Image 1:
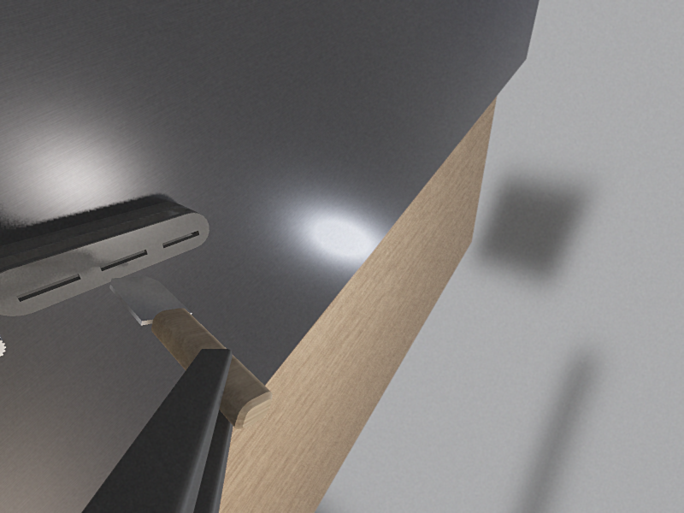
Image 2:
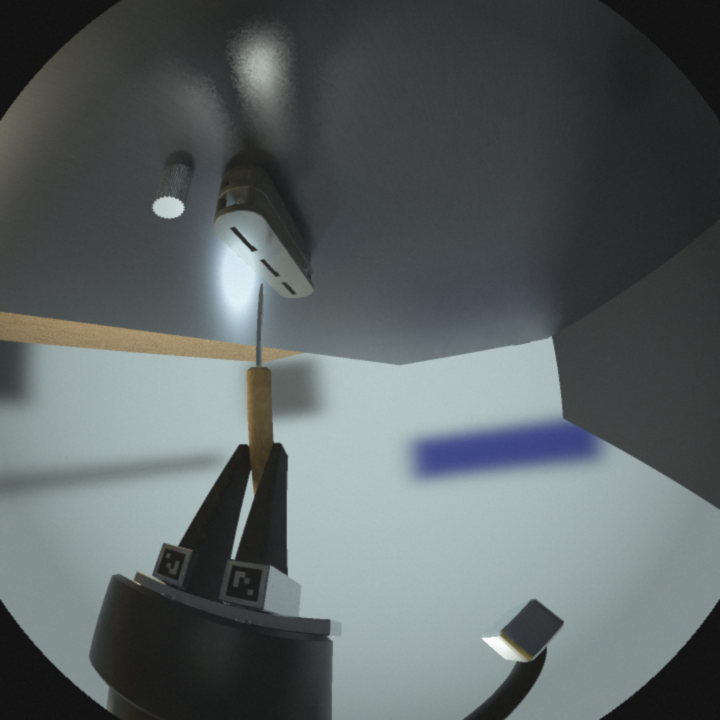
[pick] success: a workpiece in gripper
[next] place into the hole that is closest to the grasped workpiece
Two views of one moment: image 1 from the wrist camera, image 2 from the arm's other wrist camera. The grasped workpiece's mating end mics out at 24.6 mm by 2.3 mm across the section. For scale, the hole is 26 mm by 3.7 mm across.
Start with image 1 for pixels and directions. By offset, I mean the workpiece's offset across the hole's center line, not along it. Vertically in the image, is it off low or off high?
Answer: Low
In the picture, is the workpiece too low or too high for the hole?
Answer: It's too low in the picture.
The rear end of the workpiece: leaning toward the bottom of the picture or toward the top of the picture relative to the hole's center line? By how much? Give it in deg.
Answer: 4 degrees down
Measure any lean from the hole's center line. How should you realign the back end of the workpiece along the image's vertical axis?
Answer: Tilt it up
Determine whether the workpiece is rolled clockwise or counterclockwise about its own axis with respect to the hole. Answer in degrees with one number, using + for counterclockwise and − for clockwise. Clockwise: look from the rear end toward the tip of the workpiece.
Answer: -24
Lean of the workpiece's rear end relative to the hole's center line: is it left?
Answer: yes
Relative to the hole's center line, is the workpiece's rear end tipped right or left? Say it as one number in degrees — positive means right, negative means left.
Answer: -3
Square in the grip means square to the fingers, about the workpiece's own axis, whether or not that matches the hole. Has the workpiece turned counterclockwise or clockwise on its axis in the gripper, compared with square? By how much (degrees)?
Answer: 24 degrees clockwise
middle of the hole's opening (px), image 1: (124, 259)
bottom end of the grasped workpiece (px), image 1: (129, 278)
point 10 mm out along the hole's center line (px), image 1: (132, 265)
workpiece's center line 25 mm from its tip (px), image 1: (148, 298)
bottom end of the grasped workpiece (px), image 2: (262, 290)
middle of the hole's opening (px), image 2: (270, 268)
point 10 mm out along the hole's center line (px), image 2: (270, 282)
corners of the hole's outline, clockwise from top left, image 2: (259, 260), (265, 258), (280, 275), (275, 277)
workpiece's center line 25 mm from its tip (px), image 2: (259, 330)
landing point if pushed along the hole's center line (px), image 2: (262, 266)
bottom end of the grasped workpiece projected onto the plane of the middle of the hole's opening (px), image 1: (117, 268)
